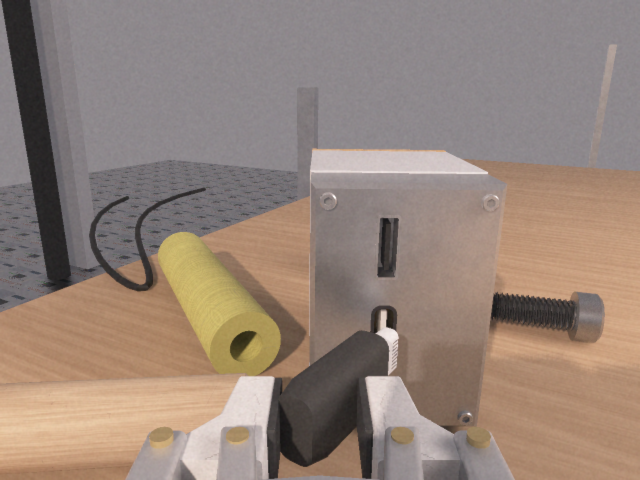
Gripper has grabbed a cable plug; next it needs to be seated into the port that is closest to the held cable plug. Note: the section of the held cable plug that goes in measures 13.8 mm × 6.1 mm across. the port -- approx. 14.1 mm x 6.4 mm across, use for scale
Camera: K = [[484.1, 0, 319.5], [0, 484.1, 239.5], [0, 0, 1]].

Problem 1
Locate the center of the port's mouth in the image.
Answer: (383, 327)
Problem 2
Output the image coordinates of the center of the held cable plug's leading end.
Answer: (388, 348)
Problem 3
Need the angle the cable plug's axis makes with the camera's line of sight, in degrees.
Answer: 36°
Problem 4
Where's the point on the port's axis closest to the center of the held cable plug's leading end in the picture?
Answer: (389, 348)
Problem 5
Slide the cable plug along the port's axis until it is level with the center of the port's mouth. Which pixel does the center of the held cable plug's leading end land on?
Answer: (383, 327)
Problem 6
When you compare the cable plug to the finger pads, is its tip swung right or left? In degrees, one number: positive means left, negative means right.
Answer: -34
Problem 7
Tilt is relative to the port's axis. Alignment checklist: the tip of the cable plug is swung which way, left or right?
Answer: right
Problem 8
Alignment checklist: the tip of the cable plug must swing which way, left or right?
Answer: left
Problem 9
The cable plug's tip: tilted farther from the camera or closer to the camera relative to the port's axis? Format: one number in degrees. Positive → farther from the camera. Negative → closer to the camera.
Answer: 13
